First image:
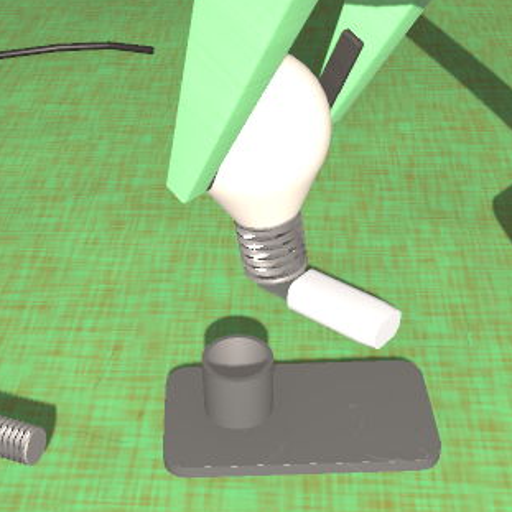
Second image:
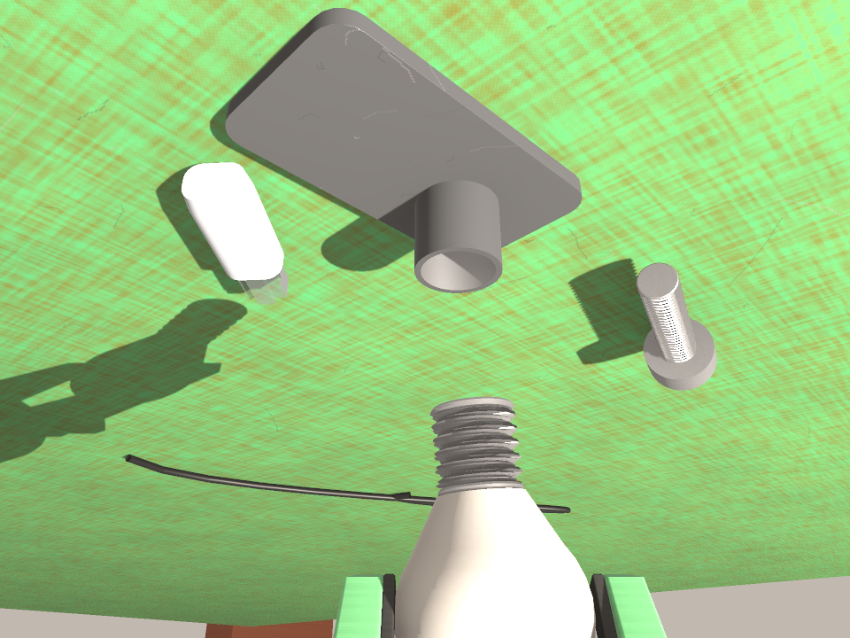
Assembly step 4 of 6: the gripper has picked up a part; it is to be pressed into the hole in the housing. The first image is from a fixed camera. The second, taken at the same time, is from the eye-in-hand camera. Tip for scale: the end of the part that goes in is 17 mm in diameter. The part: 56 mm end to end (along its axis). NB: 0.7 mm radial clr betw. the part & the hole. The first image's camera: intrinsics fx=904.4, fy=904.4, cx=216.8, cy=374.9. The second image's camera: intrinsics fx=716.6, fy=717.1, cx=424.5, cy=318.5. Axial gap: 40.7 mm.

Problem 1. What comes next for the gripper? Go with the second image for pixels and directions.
Tilt the part's tail end 4° left and 7° closer to the camera, pivoting on its leading end. Shift the part 0.0021 m left and 0.0159 m farther from the camera. Then push it straight in.

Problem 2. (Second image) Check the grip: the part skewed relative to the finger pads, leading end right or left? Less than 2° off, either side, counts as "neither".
Left

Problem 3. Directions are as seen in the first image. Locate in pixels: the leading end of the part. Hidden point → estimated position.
(275, 266)

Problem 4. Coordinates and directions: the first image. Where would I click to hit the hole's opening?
(237, 357)

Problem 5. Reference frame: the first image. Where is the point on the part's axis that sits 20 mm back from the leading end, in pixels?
(264, 198)

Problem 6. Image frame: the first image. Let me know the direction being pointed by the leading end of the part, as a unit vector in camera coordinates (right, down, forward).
[0.18, 0.75, 0.63]

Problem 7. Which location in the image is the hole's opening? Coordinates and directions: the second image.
(458, 271)

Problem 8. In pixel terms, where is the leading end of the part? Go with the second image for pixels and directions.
(472, 406)

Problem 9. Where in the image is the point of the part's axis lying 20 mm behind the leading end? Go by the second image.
(482, 510)

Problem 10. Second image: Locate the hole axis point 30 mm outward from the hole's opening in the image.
(461, 386)

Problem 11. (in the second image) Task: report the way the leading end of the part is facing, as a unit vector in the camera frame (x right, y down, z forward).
[-0.08, -0.94, 0.34]

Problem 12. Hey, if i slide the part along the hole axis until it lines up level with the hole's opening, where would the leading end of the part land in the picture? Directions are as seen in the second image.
(466, 234)

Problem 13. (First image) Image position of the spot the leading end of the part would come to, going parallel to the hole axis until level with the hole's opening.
(274, 384)

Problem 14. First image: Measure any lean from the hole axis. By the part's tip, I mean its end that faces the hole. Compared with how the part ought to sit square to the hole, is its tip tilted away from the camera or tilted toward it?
Toward it

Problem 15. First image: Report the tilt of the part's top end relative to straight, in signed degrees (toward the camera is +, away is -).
-2°
